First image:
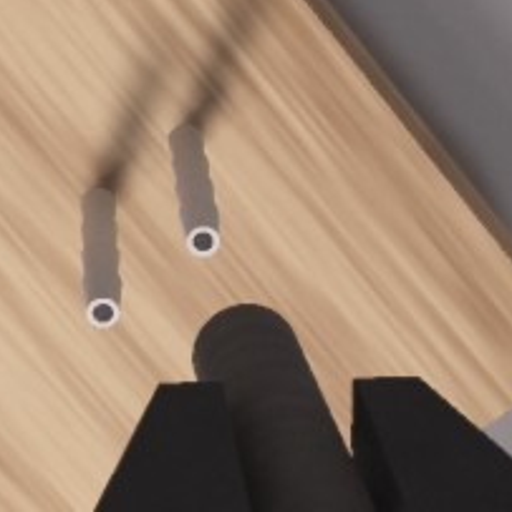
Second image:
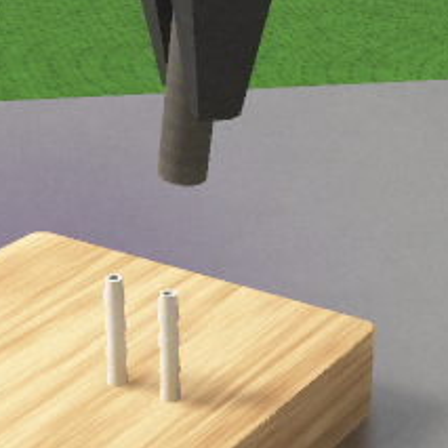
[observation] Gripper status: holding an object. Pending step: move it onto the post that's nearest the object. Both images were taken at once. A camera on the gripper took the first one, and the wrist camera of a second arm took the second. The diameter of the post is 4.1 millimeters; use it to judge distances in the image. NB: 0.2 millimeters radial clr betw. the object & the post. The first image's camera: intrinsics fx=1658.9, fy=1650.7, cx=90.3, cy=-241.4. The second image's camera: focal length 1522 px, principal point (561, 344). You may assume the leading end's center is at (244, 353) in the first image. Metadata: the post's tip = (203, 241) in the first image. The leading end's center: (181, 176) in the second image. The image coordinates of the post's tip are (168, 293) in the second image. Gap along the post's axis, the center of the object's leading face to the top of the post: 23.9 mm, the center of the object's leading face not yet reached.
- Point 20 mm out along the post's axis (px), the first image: (223, 356)
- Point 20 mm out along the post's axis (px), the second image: (166, 194)
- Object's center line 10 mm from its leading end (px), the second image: (187, 125)
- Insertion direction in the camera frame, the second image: [-0.10, 0.88, 0.46]
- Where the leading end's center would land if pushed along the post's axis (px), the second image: (184, 294)
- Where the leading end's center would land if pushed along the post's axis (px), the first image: (217, 216)

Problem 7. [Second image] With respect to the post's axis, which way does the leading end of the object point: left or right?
Left

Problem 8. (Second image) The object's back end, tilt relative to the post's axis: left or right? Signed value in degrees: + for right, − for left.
6

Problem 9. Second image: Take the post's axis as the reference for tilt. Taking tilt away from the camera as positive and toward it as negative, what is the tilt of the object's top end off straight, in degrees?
-2°
